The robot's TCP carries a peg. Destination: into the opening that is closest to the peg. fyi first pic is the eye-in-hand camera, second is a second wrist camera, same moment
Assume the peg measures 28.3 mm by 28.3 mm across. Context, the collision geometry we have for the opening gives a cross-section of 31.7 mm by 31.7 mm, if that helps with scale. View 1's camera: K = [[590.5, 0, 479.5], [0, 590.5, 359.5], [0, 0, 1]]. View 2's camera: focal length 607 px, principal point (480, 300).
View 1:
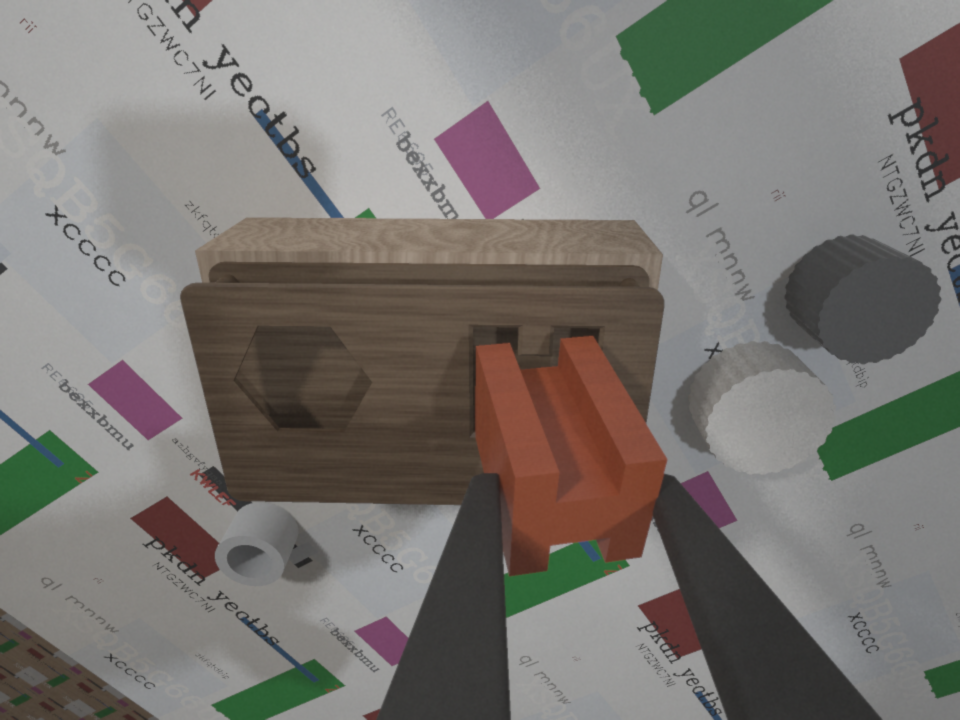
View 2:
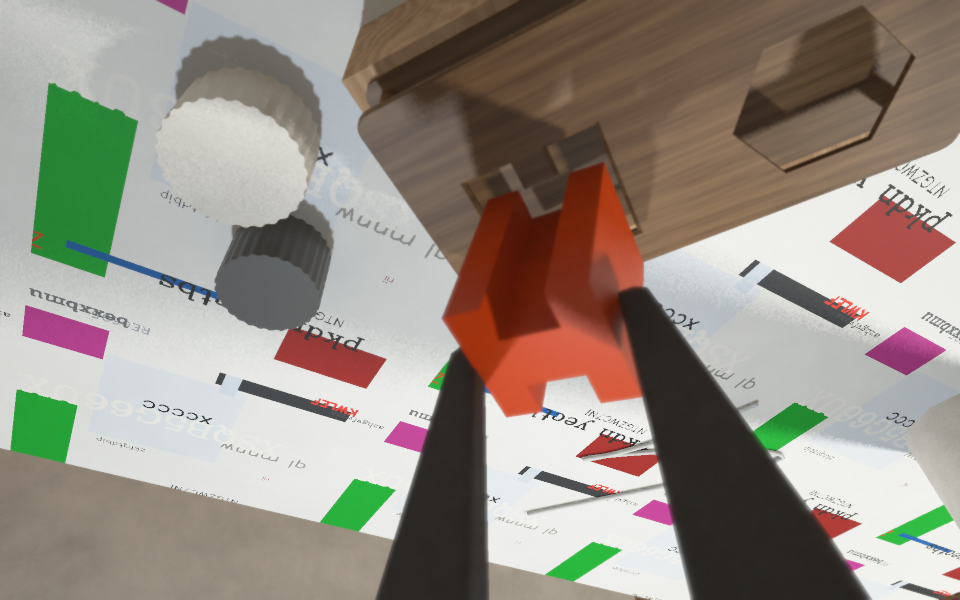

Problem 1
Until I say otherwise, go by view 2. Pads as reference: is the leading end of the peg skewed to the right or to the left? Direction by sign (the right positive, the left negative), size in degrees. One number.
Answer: 10
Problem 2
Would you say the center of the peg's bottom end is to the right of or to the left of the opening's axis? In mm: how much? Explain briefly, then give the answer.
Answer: Leading end at (566, 231), opening at (555, 209)
Gap along the axis ≈ 6.6 mm
Pushed straight in, it lands at (562, 215)
Its miss has a component of 6.3 px to the right
Scale that way ≈ 4.18 px/mm
Offset = 6.3 / 4.18 = 1.5 mm
Answer: Right, 1.5 mm
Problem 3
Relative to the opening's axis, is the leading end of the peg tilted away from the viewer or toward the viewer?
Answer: Away
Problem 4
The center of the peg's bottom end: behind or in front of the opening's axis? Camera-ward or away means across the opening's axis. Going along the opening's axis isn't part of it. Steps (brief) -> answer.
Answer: View 2: leading end at (566, 231), opening at (555, 209)
View 1: leading end at (531, 388), opening at (533, 384)
Let g be the gap along the axis, d the offset away from view 2's camera, and s the offset to the right in view 2
s ≈ 1.5 mm
In view 2 it looks 5.8 mm out along the axis: 0.57 g + 0.82 d - 0.01 s = 5.8
In view 1 it looks 0.9 mm out along the axis: 0.5 g - 0.82 d - 0.29 s = 0.9
Solving: g = 6.7 mm, d = 2.4 mm
Answer: Behind
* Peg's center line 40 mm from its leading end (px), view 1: (581, 513)
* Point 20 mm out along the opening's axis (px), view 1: (538, 427)
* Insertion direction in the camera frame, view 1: [0.03, -0.46, 0.89]
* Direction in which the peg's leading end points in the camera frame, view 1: [-0.17, -0.57, 0.81]
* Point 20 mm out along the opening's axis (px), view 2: (565, 261)
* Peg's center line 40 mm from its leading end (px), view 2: (544, 351)
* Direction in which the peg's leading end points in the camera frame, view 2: [0.21, -0.64, 0.74]
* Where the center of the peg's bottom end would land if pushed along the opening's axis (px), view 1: (530, 375)
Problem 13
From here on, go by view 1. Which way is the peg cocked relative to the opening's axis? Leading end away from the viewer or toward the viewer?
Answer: Toward
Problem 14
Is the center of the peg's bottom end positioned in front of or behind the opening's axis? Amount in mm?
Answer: In front, 2.8 mm
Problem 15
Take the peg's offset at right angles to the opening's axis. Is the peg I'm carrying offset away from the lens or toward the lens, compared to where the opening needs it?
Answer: It's offset toward the lens.
